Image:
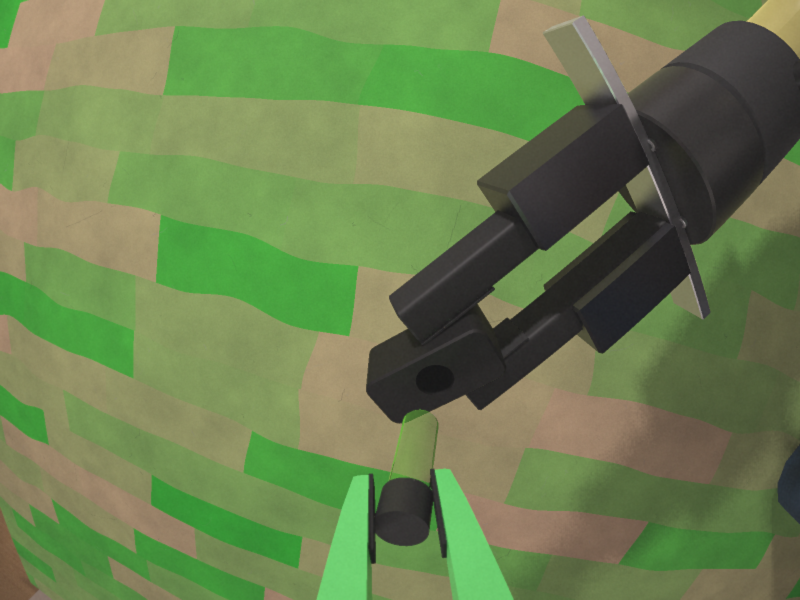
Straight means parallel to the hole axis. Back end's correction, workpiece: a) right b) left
a
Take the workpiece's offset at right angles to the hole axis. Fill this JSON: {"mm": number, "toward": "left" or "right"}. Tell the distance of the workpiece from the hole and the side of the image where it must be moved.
{"mm": 6, "toward": "right"}
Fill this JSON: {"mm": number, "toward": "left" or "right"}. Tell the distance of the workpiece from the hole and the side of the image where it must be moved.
{"mm": 6, "toward": "right"}
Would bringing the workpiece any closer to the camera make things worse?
No
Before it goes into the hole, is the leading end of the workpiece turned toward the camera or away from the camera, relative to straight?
away
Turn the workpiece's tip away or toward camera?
toward
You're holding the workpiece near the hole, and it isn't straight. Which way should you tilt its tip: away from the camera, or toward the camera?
toward
